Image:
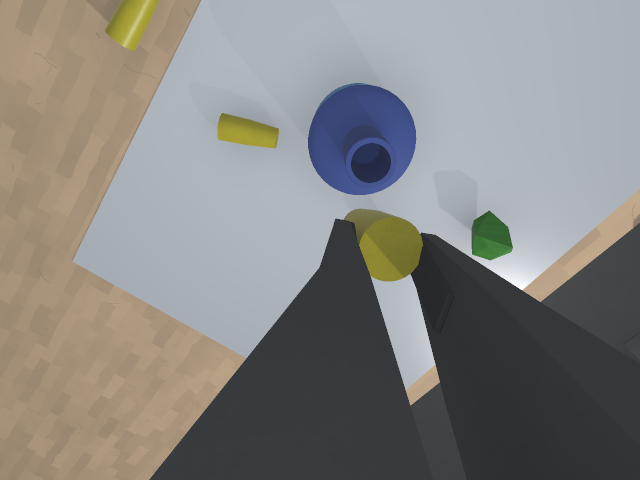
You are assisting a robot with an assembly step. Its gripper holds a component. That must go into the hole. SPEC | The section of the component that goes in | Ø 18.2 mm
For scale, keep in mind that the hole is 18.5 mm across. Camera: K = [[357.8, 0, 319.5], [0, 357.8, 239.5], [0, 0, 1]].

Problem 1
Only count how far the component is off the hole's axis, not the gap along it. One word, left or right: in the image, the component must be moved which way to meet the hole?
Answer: right
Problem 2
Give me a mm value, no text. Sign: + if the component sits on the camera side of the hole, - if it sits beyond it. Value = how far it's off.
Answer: -15.0
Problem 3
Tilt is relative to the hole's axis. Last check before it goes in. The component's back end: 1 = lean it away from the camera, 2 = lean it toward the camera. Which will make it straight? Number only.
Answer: 1
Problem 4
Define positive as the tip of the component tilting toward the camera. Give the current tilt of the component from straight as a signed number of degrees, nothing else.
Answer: -9
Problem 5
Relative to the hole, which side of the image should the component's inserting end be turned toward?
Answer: Right
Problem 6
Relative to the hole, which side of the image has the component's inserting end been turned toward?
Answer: Left
